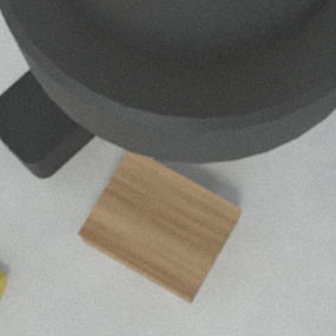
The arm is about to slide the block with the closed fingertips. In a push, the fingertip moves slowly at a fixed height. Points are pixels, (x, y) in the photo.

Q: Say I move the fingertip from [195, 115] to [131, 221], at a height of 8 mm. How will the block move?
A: It slides, and turns counterclockwise by about 50° (seen from above).
